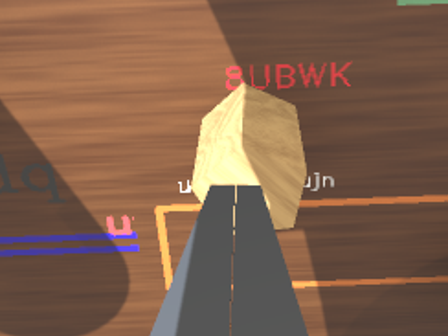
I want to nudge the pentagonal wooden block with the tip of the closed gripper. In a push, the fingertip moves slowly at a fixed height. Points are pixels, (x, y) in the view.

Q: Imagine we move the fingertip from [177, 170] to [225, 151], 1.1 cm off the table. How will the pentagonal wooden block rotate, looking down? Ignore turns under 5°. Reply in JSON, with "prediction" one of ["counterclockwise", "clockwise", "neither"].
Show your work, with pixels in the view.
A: In the view, it goes mostly right.
The center of mass is at [251, 156]. Projected to the push's height, it's at [251, 140].
The push's line passes through the center of mass.
Pushing right, through the center of mass, slides it with almost no turn.
Answer: {"prediction": "neither"}
